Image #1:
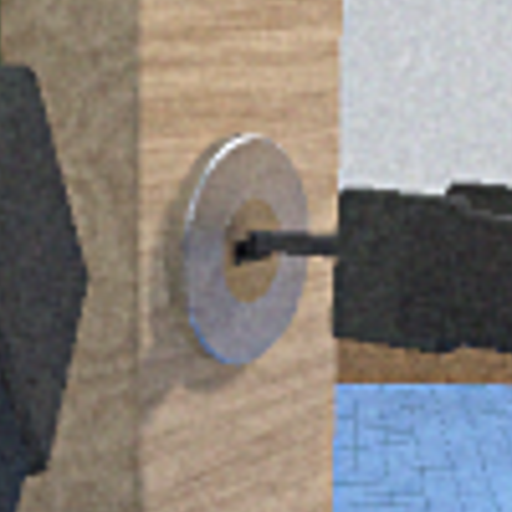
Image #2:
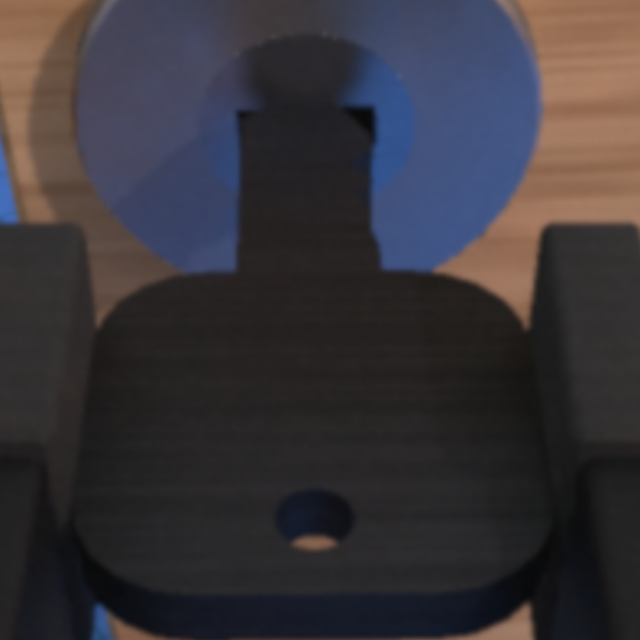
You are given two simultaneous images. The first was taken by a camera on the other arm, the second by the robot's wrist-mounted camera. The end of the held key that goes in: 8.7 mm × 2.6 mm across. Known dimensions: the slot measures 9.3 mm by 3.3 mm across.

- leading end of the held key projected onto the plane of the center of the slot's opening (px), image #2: (307, 108)
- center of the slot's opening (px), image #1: (252, 250)
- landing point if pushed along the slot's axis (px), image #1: (252, 239)
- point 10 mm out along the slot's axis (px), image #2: (307, 221)
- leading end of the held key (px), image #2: (307, 110)
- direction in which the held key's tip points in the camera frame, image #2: [-0.01, -0.70, 0.72]

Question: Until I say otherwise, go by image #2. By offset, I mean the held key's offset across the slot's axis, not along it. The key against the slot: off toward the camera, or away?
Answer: toward the camera

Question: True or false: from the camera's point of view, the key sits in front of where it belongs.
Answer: True
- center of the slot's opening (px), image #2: (306, 127)

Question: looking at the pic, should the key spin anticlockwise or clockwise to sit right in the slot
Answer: anticlockwise
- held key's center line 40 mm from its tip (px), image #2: (314, 565)
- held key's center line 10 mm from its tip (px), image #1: (316, 243)
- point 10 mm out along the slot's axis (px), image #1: (314, 257)

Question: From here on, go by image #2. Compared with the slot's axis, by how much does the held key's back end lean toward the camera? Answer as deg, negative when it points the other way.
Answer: 1
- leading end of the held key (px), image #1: (253, 239)
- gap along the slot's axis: 0 mm
